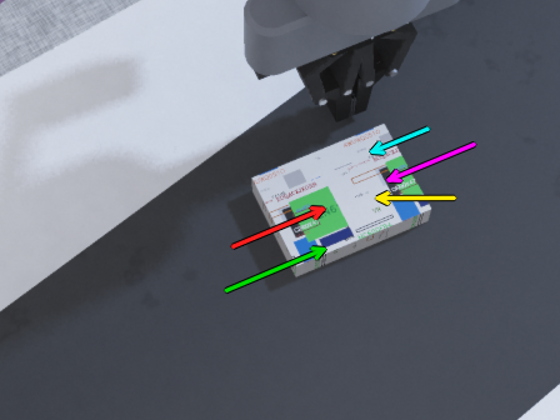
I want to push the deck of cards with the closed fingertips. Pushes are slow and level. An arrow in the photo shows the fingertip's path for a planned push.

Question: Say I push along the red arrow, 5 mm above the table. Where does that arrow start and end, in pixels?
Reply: From (233, 246) to (322, 209)

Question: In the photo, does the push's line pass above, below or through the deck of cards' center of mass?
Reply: Through it

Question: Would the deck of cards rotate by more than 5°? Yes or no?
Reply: No
